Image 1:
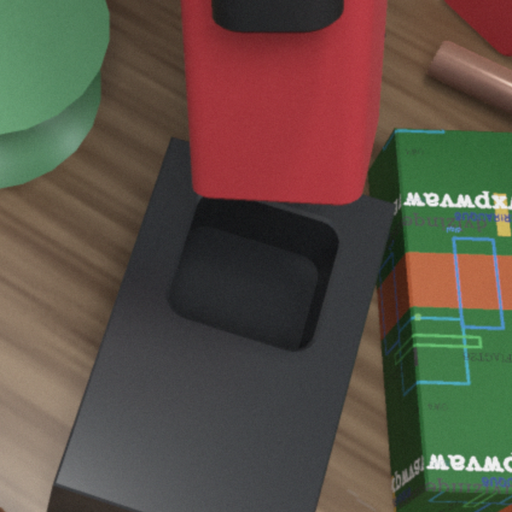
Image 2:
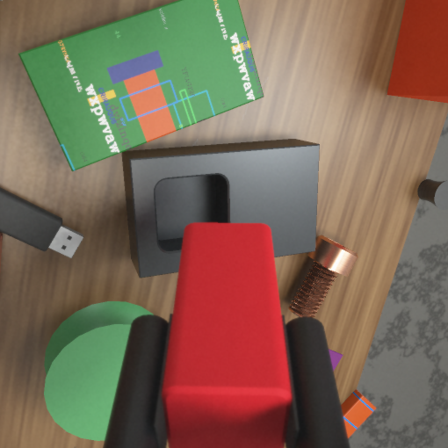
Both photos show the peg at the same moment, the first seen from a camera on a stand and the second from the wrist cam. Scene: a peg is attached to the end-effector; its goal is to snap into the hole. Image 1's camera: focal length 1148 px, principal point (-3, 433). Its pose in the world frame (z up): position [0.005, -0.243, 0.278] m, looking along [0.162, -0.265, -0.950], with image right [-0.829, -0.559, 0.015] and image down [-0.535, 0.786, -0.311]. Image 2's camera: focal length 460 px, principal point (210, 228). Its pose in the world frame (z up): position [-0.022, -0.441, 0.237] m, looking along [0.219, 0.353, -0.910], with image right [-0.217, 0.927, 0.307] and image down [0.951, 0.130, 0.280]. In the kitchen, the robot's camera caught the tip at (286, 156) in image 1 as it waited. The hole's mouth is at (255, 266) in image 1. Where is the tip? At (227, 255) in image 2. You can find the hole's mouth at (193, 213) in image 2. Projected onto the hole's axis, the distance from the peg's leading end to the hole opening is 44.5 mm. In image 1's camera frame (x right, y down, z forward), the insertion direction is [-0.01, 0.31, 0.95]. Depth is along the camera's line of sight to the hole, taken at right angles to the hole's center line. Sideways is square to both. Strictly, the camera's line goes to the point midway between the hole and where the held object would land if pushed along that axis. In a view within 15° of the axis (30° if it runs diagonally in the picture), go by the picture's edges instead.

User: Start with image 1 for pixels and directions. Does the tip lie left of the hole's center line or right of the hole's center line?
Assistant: left
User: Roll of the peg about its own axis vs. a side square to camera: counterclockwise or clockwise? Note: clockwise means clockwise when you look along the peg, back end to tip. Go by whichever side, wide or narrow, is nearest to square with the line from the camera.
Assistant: clockwise
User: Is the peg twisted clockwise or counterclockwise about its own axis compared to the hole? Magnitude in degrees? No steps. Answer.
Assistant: counterclockwise, 2 deg
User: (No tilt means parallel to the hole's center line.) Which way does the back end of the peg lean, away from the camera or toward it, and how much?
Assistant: Away from the camera, 18 degrees.
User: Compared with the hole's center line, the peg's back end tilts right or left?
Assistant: left
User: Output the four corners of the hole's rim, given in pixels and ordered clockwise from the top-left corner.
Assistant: (204, 183), (345, 226), (309, 354), (163, 308)
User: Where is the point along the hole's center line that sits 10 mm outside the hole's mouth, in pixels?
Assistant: (265, 246)
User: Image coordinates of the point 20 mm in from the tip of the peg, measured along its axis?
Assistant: (287, 62)
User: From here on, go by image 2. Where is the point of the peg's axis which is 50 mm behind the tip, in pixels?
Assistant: (226, 367)
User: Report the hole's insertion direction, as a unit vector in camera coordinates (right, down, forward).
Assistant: [-0.31, -0.28, 0.91]
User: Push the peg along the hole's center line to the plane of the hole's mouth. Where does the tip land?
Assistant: (194, 222)
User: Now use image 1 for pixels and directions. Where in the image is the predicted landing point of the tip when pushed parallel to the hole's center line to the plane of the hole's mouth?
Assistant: (236, 261)
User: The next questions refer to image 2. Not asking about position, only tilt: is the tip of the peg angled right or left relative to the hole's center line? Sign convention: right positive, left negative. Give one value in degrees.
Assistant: 19
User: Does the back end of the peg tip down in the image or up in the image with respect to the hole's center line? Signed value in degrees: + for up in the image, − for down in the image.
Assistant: -19
